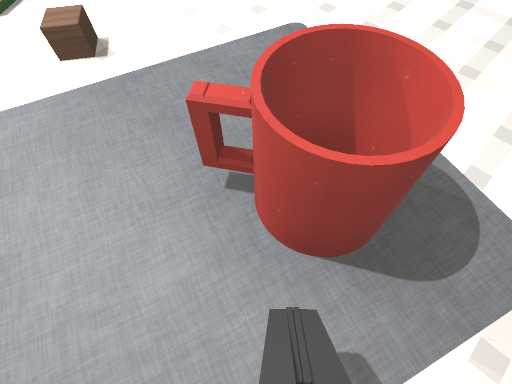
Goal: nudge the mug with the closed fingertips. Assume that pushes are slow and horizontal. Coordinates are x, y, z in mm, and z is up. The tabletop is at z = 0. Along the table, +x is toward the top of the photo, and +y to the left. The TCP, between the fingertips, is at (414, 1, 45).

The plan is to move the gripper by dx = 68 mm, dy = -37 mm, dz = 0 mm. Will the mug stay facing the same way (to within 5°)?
No
